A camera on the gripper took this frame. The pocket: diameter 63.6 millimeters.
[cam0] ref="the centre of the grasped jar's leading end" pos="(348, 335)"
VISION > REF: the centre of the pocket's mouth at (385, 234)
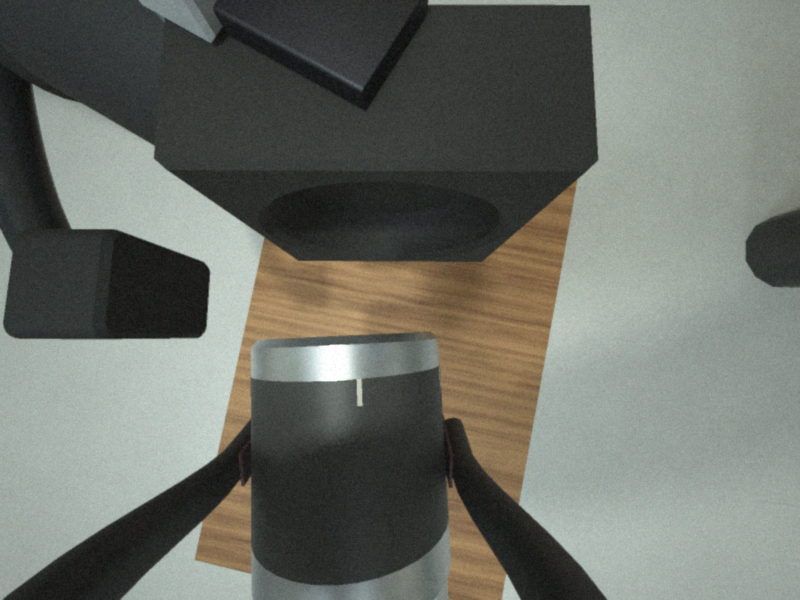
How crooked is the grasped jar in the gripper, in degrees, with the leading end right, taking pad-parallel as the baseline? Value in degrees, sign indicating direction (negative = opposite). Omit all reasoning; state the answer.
-3
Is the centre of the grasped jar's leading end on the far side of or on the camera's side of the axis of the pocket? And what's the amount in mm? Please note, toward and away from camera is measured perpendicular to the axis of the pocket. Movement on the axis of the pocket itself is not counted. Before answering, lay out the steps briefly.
Leading end at (348, 335), pocket at (385, 234)
Gap along the axis ≈ 29.1 mm
Pushed straight in, it lands at (350, 240)
Its miss has a component of 7.3 px away from the camera
Scale that way ≈ 0.94 px/mm
Offset = 7.3 / 0.94 = 7.8 mm
Answer: 7.8 mm to the far side
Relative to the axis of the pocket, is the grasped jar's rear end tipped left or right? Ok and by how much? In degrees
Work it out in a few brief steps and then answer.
Leading end at (348, 335)
50 mm back along its center line: (353, 511)
If it were straight, that would be at (344, 511)
The difference has a component of 9.3 px right
At about 3.54 px/mm, that's 9.3 / 3.54 = 2.6 mm
Its rear end leans asin(2.6 / 50) = 3° that way, so its leading end points left
Answer: 3° right
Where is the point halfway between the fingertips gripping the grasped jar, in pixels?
(356, 427)
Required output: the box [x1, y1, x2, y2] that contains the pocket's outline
[267, 186, 499, 258]
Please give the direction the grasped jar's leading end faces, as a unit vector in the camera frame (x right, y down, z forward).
[-0.05, -0.99, 0.10]
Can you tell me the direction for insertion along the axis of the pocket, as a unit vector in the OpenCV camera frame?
[0.01, -1.00, 0.10]
